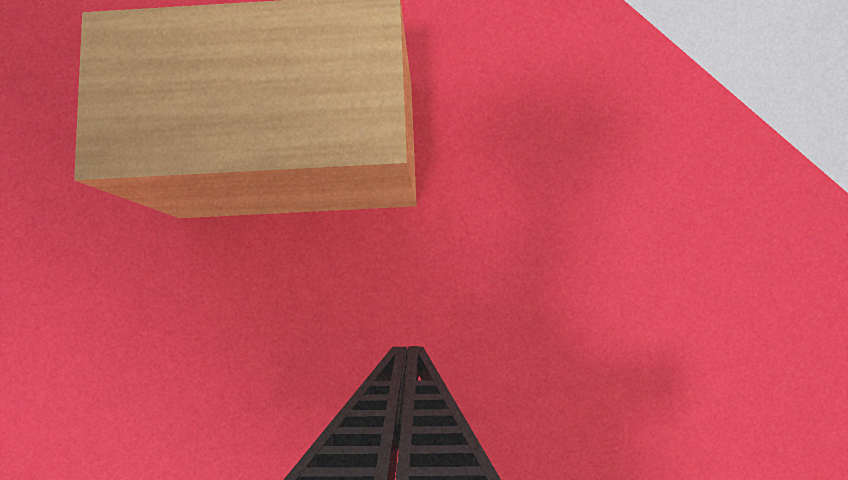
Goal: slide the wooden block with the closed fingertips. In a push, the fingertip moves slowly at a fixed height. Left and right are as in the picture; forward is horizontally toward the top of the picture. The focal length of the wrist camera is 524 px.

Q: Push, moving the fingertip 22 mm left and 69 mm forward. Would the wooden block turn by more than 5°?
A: Yes

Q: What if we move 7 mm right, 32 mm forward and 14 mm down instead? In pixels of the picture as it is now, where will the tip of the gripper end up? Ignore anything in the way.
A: (431, 255)

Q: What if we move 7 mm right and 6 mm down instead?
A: (431, 355)

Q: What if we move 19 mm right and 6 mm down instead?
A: (469, 355)

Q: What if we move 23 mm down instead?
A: (412, 351)

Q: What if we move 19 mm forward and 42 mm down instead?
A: (414, 298)

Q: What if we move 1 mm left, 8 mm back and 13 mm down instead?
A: (408, 377)

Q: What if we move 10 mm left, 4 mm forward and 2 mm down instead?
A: (376, 344)

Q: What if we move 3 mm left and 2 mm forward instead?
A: (396, 350)
